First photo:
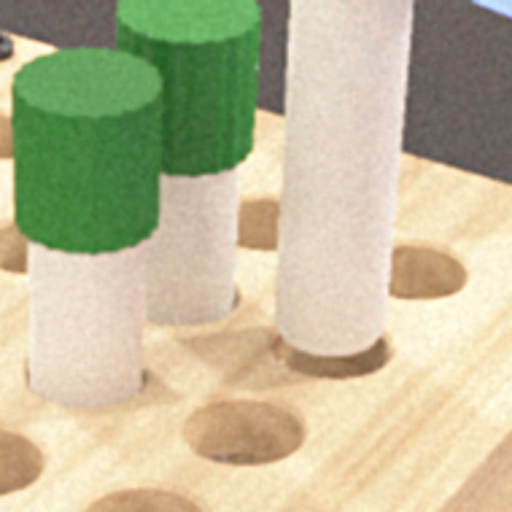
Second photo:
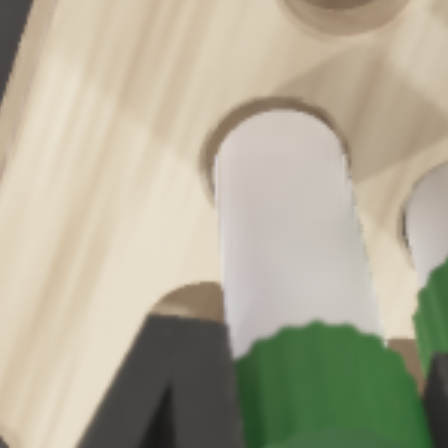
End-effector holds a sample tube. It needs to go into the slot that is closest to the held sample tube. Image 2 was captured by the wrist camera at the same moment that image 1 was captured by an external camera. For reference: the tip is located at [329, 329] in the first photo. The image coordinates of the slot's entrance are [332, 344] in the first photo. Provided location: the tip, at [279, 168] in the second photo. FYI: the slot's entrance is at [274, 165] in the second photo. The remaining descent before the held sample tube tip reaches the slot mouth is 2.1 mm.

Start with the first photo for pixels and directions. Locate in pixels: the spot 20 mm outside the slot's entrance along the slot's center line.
[345, 160]
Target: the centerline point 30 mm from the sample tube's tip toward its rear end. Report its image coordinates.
[349, 41]
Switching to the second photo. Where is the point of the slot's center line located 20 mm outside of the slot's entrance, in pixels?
[289, 271]
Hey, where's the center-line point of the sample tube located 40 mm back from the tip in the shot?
[316, 409]
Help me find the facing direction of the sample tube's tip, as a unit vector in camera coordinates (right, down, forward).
[0.01, -0.49, 0.87]
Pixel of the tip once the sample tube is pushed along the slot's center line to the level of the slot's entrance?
[278, 157]
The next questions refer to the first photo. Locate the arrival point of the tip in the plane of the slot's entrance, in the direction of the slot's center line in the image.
[327, 347]
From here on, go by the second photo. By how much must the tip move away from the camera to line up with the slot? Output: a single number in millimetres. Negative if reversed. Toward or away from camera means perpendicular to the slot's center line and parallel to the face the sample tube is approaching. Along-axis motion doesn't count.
0.6
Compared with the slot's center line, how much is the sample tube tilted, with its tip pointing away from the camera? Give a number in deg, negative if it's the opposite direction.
0
